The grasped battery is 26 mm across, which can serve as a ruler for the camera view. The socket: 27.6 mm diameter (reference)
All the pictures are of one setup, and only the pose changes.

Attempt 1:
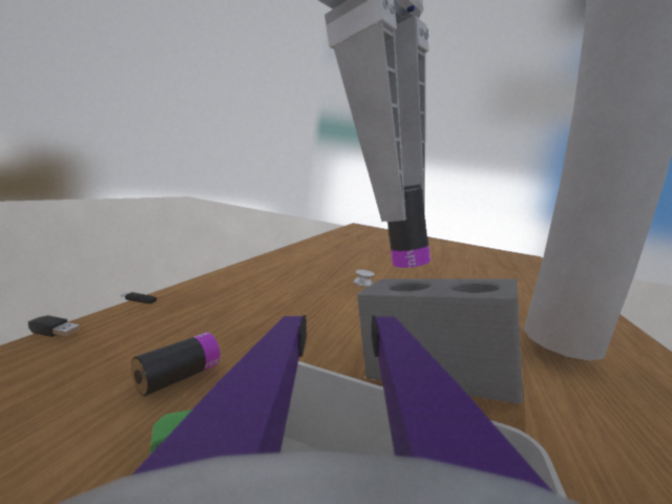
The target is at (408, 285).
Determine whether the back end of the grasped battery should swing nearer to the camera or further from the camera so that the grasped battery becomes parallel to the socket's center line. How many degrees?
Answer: further, 5 degrees

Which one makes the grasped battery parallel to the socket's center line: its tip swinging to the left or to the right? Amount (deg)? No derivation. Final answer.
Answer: left, 2 degrees

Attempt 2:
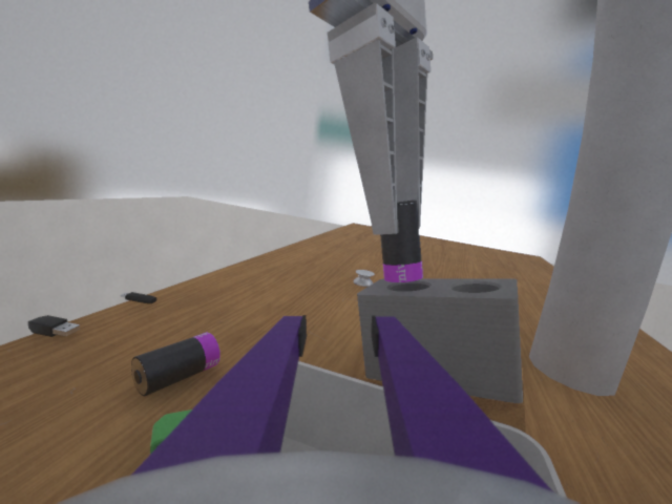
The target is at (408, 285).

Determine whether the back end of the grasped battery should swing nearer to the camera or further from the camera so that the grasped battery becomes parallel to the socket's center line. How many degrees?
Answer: 0 degrees

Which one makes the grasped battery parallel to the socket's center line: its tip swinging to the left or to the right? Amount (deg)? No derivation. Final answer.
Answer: 0 degrees

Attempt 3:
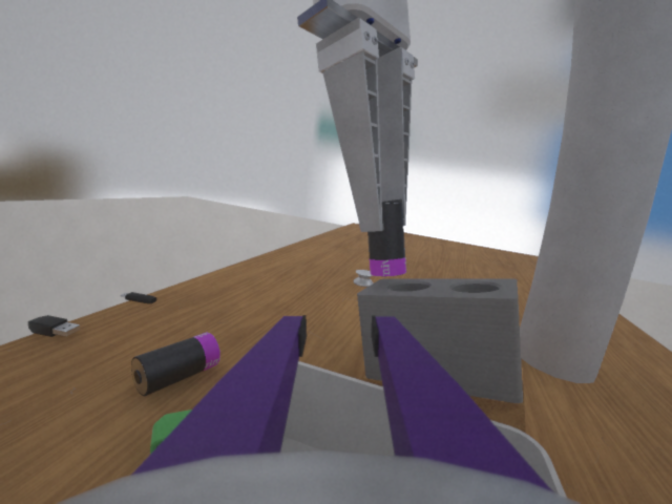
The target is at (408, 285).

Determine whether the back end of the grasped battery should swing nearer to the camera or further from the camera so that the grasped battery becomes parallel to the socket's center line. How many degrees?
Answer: nearer, 1 degree

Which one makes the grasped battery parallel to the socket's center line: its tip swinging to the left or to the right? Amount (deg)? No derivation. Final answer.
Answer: right, 2 degrees

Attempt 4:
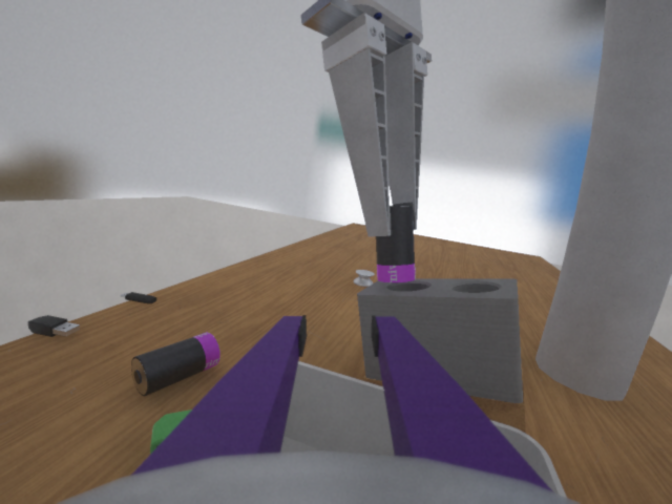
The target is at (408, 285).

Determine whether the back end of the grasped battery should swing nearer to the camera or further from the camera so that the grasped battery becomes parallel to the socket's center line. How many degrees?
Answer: nearer, 3 degrees

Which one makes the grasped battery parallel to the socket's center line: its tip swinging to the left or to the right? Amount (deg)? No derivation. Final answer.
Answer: right, 3 degrees

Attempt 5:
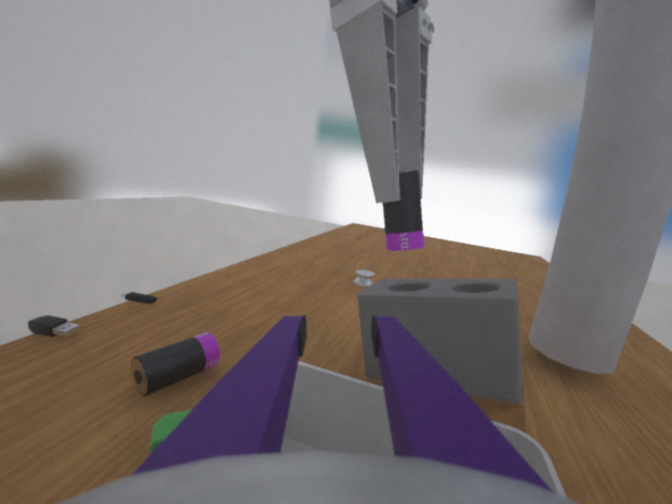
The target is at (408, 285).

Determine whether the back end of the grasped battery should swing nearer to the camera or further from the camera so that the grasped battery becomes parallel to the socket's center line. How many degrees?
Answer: 0 degrees

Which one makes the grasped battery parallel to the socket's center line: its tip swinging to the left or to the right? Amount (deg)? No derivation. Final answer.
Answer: 0 degrees
